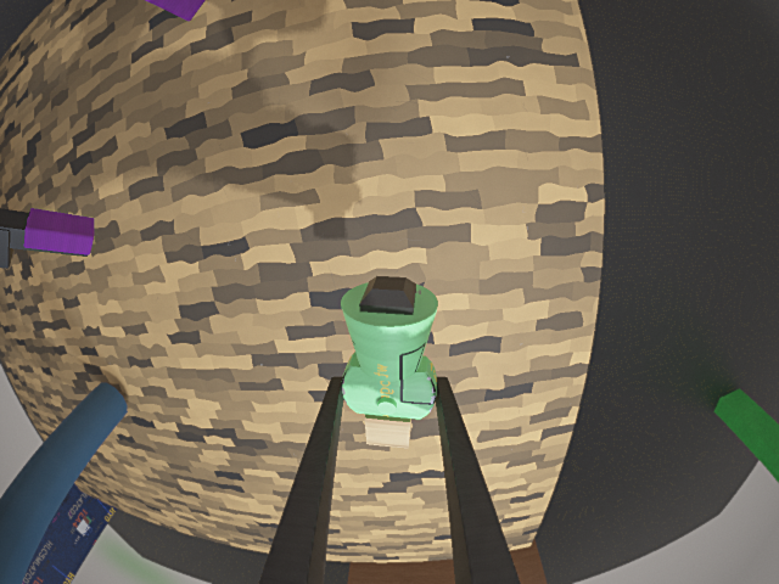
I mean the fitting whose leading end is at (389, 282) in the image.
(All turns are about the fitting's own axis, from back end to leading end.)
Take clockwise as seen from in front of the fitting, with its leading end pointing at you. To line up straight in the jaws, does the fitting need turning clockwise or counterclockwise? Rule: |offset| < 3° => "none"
counterclockwise
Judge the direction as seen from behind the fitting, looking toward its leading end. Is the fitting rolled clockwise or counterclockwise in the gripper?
counterclockwise
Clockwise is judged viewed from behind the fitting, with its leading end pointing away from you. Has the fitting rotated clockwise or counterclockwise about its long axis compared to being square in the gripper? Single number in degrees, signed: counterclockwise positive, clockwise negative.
7.3
